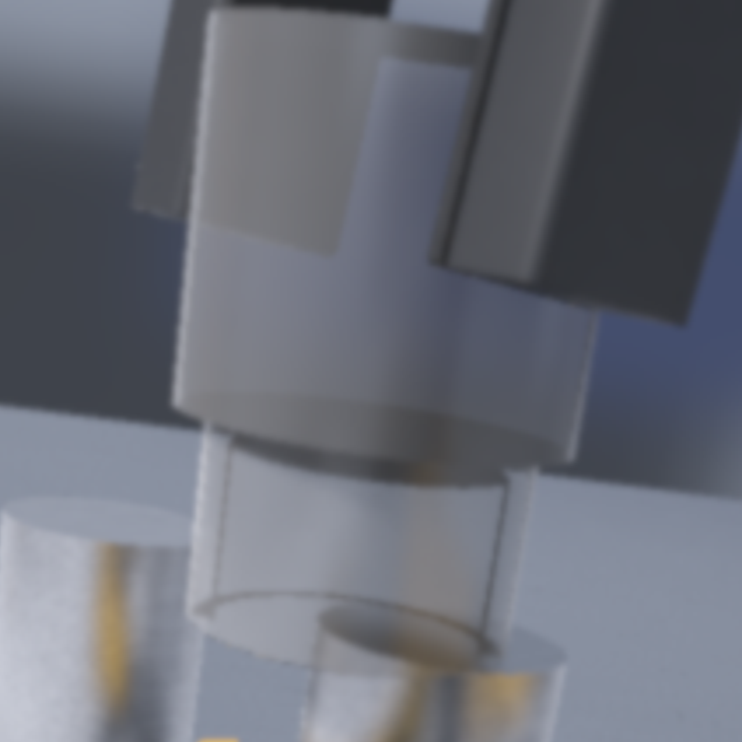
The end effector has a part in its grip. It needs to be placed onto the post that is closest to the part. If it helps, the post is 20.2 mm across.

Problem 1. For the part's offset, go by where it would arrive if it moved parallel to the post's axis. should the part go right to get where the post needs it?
yes

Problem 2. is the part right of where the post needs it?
no

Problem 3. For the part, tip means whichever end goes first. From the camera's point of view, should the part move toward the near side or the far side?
Toward the far side.
